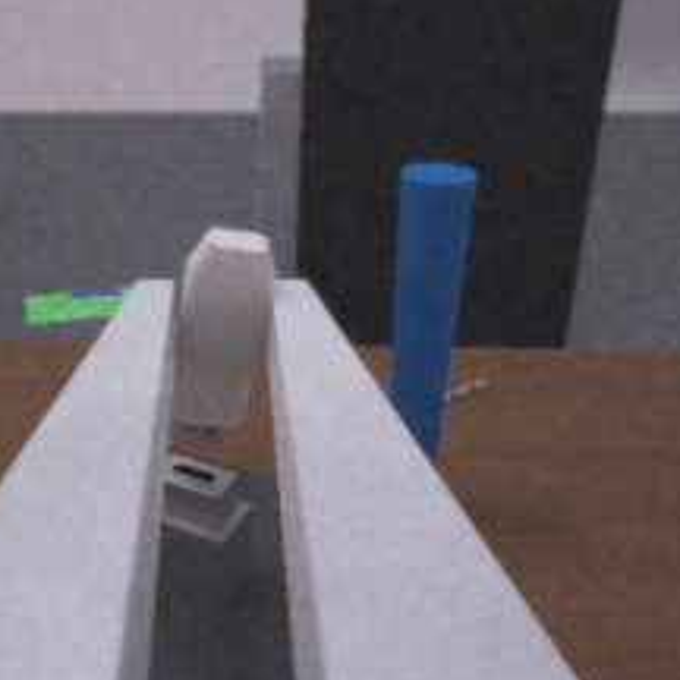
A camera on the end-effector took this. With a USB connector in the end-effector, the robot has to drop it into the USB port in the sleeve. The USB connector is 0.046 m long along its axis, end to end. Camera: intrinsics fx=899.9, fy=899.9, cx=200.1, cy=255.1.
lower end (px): (198, 437)
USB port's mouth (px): (194, 473)
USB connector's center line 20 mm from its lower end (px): (214, 360)
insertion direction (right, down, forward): [0.01, 0.92, 0.38]
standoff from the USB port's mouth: 5.0 mm
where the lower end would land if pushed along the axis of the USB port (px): (199, 459)
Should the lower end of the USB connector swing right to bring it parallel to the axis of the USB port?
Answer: yes
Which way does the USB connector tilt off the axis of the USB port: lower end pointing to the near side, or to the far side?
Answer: far side
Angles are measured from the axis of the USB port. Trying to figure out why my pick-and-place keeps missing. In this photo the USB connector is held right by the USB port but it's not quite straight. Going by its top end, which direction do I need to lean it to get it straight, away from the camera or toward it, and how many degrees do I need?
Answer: Away from the camera, 15°
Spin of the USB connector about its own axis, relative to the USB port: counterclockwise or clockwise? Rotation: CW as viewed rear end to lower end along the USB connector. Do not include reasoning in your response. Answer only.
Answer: counterclockwise
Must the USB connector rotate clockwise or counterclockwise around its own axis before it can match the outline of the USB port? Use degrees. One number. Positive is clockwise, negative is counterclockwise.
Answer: 27
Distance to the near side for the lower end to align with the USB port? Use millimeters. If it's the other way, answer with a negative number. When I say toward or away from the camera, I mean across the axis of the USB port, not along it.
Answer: 4.2
